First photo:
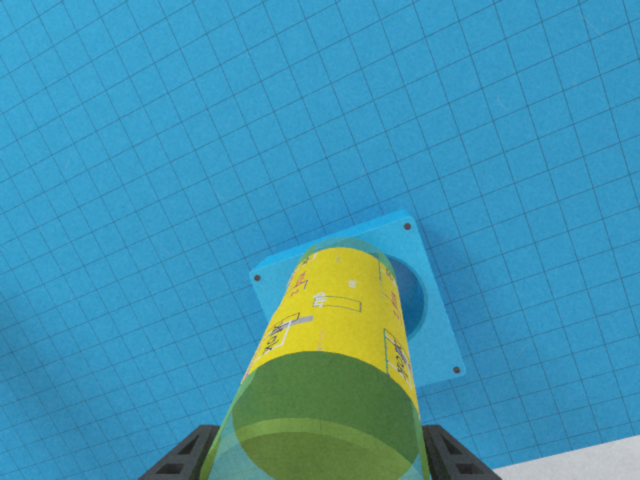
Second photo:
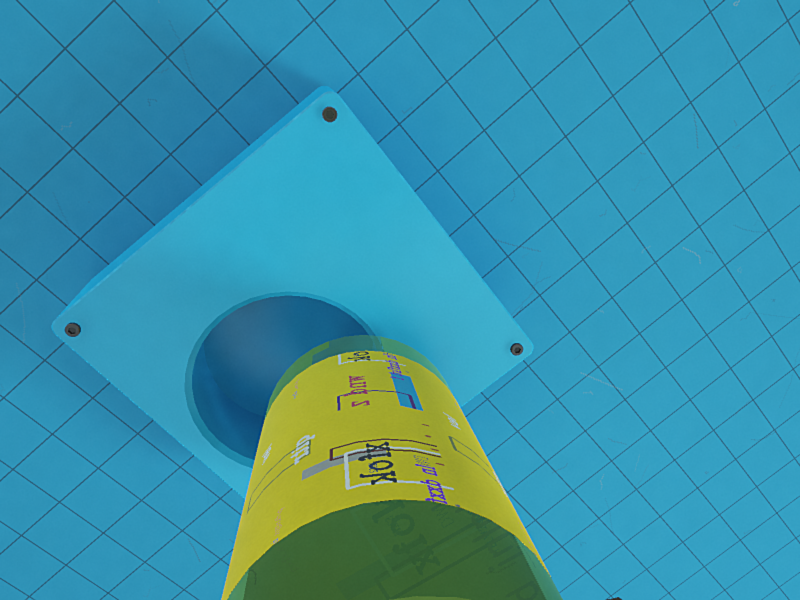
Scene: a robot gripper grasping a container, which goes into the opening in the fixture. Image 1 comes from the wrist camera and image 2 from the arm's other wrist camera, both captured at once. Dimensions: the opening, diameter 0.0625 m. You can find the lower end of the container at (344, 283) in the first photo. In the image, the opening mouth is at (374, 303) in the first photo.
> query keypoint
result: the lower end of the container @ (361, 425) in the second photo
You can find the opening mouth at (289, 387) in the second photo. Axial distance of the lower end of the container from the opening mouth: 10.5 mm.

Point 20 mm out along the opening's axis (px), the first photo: (375, 316)
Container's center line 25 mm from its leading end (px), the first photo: (341, 304)
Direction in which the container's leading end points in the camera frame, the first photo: [0.13, -0.34, 0.93]
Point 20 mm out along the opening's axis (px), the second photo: (289, 417)
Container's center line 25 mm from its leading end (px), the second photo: (366, 458)
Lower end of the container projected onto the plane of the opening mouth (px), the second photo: (358, 408)
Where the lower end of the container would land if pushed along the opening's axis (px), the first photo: (345, 278)
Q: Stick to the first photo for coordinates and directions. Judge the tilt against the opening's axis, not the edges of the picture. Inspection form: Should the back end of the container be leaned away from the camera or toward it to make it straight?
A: The back end should be leaned 8° toward the camera.
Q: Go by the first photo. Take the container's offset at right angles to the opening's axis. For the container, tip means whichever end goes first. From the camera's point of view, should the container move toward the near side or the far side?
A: Toward the far side.
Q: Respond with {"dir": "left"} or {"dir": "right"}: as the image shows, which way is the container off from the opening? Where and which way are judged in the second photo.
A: {"dir": "right"}
